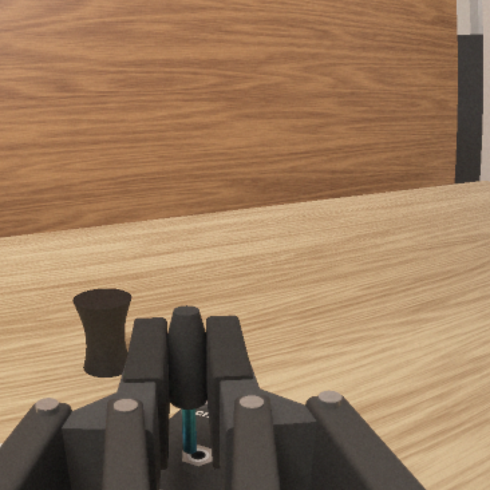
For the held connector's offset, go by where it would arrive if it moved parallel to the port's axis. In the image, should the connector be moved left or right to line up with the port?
Right
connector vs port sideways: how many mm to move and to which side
2.4 mm, right
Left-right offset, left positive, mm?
2.4 mm
